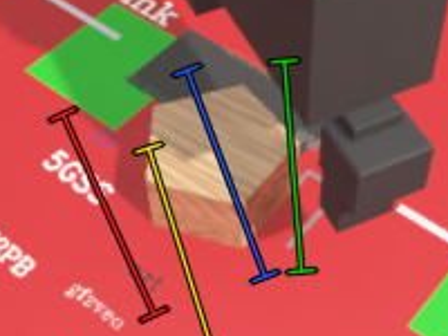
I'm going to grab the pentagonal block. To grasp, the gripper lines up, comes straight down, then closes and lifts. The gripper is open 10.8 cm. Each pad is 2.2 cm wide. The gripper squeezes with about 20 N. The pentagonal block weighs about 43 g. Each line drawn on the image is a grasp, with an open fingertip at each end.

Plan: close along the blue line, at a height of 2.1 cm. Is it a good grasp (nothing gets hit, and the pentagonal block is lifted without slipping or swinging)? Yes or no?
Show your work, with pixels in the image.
Open fingertips: (187, 70) and (265, 276)
Way in: clear.
The fingers overlap it by 0.8 cm from their tips.
Width at the pads: 5.7 cm
Once gripped, the pads press on it head-on.
Weight: about 43 g
Center of mass: (218, 164), 0.2 cm horizontally from the middle of where it's gripped
The pads can hold that.
Answer: Yes
